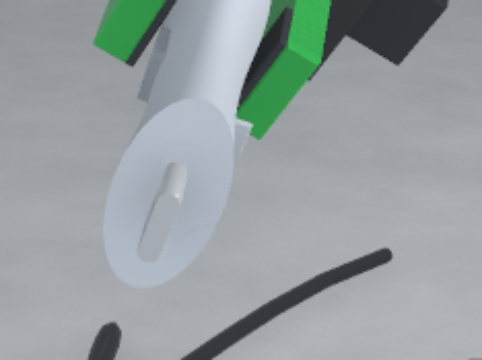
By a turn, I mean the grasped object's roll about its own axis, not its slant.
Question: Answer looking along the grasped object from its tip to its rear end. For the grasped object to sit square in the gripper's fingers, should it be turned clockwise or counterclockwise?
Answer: clockwise

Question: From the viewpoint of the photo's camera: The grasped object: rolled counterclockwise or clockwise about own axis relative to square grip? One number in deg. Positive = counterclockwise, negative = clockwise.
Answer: 13

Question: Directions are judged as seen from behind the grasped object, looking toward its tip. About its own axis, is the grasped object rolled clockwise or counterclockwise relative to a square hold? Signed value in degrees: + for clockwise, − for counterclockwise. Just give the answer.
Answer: 13
